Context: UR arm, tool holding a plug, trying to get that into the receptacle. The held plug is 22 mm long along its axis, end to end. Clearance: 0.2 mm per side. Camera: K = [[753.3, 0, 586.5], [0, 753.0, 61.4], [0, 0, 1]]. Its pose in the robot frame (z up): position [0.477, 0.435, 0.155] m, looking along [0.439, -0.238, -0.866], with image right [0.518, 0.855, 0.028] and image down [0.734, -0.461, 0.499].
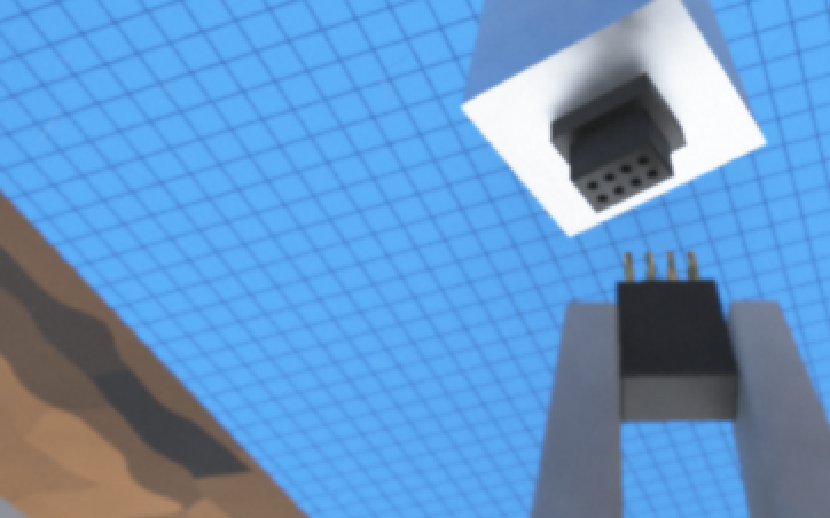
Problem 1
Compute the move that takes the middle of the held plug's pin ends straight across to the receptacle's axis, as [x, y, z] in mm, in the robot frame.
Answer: [-5.5, -1.1, 0.0]
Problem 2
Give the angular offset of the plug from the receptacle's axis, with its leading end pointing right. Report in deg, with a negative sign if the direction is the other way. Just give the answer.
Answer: 0
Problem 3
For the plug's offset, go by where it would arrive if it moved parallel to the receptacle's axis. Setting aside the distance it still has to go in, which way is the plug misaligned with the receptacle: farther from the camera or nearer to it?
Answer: Farther
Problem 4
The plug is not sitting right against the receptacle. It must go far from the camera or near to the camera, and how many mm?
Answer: Near to the camera, by 5 mm.
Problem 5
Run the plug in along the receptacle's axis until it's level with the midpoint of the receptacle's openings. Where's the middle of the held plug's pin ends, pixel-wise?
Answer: (650,203)
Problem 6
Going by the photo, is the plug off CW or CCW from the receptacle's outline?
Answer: It's off 30° CW.
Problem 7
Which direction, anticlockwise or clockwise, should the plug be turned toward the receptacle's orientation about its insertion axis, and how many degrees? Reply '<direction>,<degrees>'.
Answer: anticlockwise,30
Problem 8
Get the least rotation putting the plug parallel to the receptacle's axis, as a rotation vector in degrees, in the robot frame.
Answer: [4, 9, 0]
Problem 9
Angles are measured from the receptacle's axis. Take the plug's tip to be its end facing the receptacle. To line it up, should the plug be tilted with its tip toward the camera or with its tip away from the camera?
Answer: Tilt it 10° with its tip toward the camera.
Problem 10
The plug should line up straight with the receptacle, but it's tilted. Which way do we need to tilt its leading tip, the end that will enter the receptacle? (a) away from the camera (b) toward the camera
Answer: b
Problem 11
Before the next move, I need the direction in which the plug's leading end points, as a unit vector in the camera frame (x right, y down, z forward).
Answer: [0.00, -0.34, 0.94]
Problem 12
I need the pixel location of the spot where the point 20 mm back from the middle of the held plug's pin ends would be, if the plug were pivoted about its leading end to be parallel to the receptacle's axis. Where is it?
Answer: (681,410)
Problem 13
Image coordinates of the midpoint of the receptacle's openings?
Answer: (622,180)
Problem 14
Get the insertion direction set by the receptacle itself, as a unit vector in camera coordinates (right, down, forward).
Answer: [-0.03, -0.50, 0.87]
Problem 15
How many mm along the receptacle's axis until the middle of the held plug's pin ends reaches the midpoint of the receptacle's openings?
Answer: 11 mm
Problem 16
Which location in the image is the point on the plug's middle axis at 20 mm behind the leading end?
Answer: (677,386)
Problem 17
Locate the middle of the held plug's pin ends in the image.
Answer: (659,263)
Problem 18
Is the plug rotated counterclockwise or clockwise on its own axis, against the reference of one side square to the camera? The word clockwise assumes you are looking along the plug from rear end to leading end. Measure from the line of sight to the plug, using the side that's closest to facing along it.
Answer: clockwise
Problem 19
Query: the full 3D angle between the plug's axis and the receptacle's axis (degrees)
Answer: 10°
